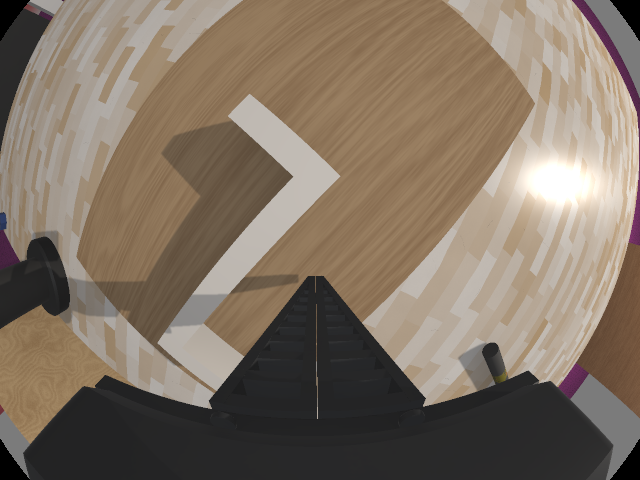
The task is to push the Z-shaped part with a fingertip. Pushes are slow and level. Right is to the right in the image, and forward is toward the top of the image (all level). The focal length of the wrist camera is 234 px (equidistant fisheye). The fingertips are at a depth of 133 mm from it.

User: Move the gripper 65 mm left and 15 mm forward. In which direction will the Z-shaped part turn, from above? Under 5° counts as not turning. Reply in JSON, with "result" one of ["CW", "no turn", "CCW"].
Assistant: {"result": "CCW"}

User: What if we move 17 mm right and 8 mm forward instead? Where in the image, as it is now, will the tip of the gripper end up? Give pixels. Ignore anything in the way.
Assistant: [346, 266]

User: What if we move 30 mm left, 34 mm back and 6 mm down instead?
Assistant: [270, 323]

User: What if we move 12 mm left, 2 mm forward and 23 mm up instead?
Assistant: [290, 293]
